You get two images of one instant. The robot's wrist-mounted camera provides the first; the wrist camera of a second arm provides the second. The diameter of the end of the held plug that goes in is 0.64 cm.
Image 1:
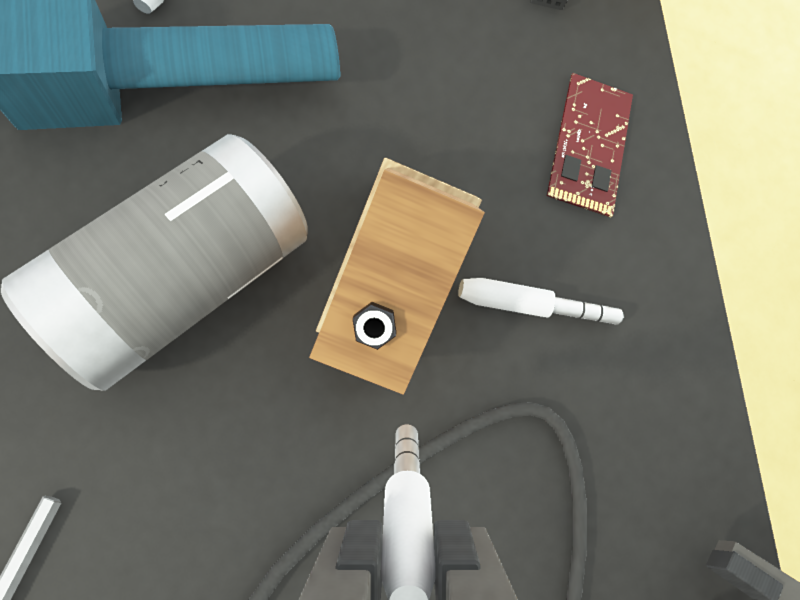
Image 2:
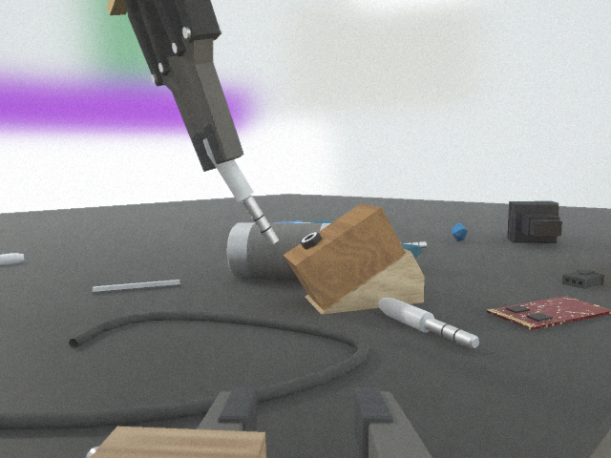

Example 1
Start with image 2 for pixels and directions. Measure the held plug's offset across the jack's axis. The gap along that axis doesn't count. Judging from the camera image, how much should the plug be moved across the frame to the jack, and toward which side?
19 mm toward the right
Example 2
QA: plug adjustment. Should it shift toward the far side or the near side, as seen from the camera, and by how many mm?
Far side, 22 mm
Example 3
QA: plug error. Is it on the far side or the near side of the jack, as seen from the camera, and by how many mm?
Near side, 22 mm
